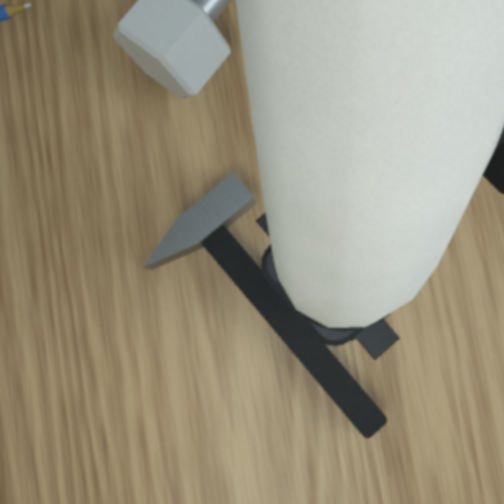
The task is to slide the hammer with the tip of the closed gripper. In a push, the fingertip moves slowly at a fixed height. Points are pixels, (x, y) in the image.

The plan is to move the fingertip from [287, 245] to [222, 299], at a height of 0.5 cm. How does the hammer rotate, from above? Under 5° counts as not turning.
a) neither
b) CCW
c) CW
c
